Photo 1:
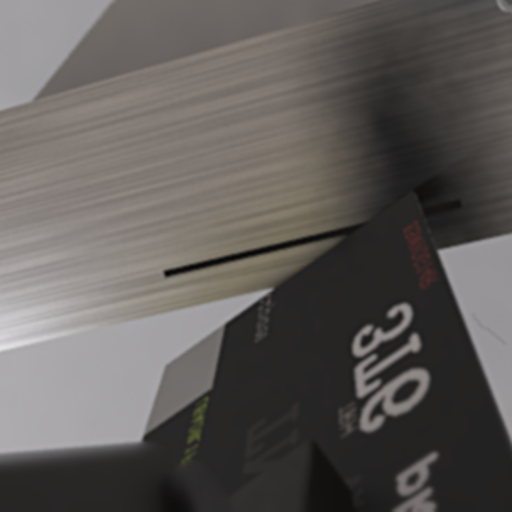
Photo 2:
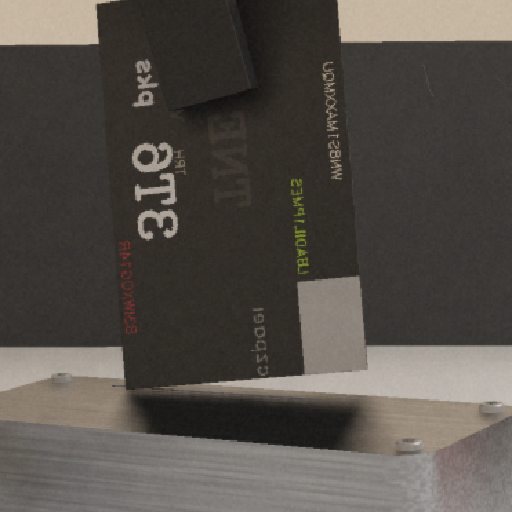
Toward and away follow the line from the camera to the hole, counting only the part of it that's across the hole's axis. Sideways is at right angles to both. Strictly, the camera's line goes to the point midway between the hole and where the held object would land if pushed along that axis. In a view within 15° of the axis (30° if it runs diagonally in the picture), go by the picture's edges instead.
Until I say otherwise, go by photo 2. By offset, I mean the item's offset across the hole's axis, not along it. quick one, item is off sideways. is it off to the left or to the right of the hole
to the right

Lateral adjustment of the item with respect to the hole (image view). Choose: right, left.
Left

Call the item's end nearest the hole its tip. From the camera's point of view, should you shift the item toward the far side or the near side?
The near side

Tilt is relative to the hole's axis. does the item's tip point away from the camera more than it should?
no

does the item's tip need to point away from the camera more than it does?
yes

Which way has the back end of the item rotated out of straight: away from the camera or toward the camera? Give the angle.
Away from the camera, 11.6°
